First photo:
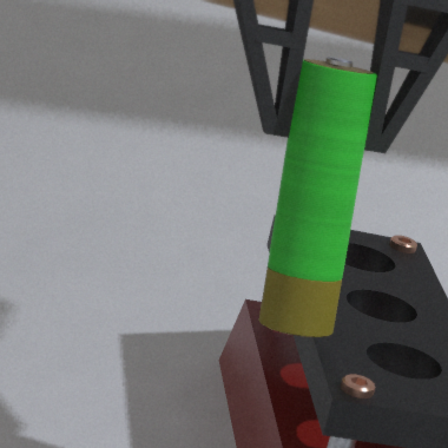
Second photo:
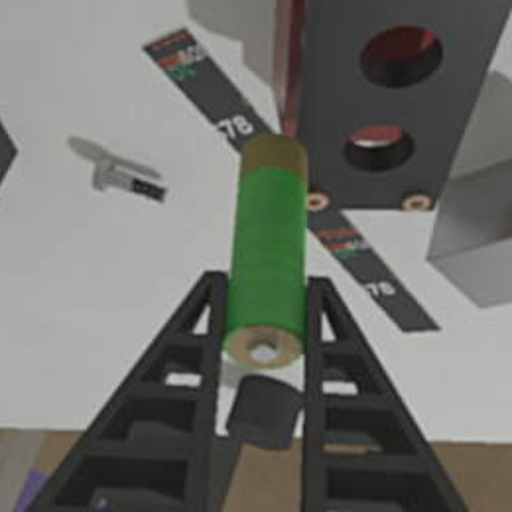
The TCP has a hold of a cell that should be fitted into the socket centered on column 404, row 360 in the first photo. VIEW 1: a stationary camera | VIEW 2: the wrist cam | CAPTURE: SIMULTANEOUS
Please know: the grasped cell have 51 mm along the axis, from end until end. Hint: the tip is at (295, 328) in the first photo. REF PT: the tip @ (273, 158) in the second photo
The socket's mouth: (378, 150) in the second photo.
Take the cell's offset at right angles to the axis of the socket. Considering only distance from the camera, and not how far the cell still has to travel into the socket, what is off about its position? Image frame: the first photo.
It is too close to the camera

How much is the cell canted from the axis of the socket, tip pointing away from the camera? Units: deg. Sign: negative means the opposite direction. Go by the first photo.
-10.3

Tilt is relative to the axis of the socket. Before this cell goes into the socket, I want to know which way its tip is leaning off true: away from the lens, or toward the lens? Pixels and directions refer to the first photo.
Toward the lens

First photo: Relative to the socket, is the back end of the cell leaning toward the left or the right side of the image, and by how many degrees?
Toward the left side, 5.3 degrees

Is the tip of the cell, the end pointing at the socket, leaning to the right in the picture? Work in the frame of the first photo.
Yes
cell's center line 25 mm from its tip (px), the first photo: (316, 199)
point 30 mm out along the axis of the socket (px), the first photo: (444, 220)
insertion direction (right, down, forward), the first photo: [-0.29, 0.86, 0.42]
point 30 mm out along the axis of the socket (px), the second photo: (387, 271)
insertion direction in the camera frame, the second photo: [0.00, -0.91, 0.42]
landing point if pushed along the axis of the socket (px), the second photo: (273, 147)
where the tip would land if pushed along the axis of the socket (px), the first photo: (292, 341)
